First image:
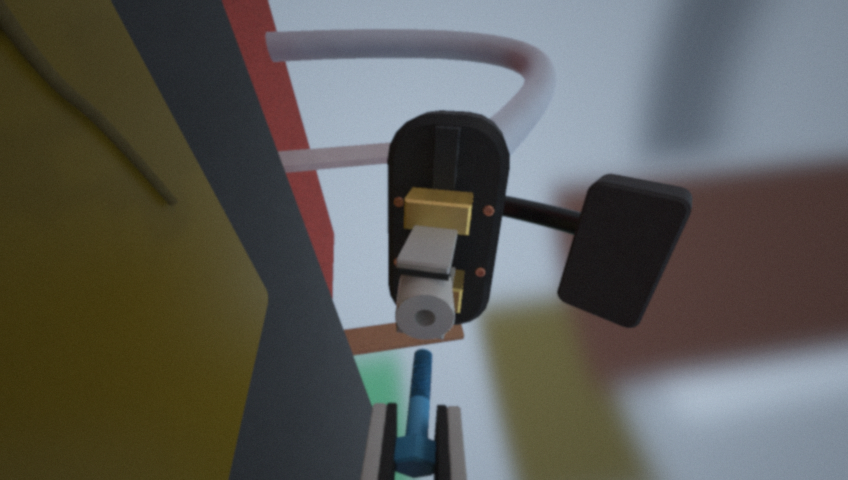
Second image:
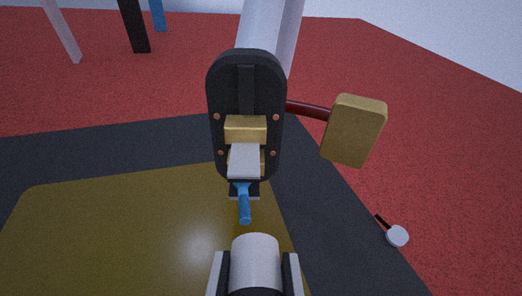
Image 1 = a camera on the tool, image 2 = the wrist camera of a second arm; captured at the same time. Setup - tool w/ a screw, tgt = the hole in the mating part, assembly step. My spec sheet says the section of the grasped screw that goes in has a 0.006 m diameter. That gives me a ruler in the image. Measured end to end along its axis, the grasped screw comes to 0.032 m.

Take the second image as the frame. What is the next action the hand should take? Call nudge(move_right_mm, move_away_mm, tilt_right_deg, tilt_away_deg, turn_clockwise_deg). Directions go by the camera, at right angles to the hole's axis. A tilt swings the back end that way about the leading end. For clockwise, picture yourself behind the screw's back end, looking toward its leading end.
nudge(4.6, -0.2, 6, -3, 0)
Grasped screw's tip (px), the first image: (423,354)
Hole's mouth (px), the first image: (424,318)
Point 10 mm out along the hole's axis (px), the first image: (424,340)
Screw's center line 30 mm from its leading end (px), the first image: (414,460)
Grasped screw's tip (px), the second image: (245,221)
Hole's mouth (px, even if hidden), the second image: (255,244)
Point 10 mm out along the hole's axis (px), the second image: (254,224)
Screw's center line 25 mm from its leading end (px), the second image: (242,185)
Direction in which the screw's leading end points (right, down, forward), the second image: [0.12, 0.56, -0.82]
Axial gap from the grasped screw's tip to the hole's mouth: 11 mm
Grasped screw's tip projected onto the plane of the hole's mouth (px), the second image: (244,245)
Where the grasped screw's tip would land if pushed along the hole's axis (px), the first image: (423,328)
